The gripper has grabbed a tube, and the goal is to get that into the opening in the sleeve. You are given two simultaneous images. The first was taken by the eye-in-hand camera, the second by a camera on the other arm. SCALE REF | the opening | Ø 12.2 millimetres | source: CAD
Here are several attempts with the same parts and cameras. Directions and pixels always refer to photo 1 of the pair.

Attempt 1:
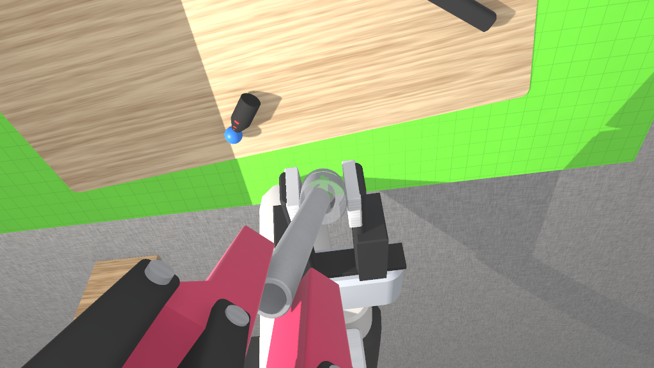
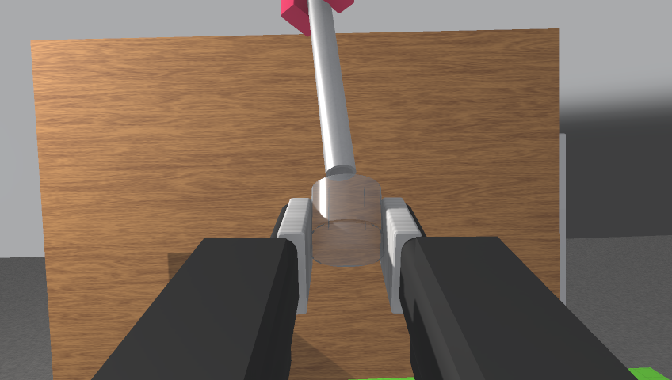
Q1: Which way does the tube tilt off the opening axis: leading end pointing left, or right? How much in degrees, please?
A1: 6 degrees right

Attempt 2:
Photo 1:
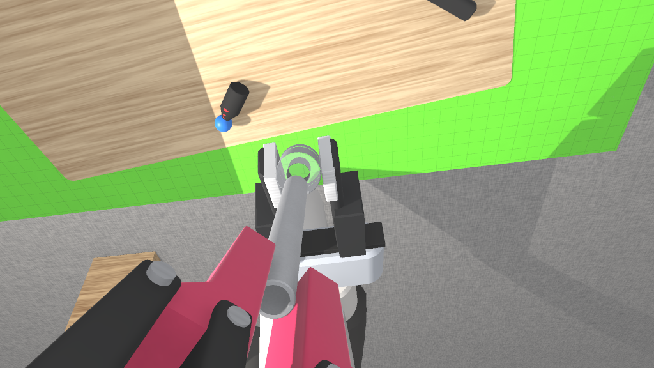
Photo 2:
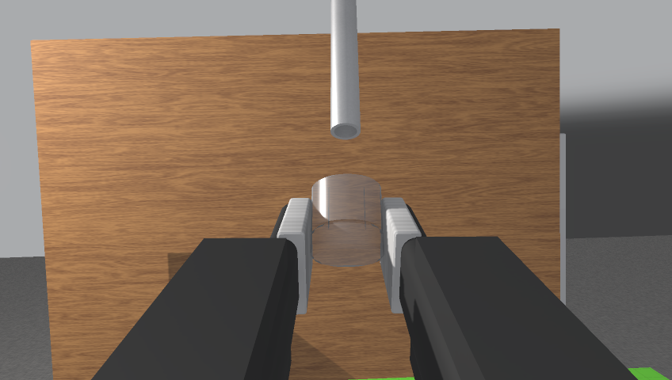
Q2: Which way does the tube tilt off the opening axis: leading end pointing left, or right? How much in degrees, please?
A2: 0 degrees
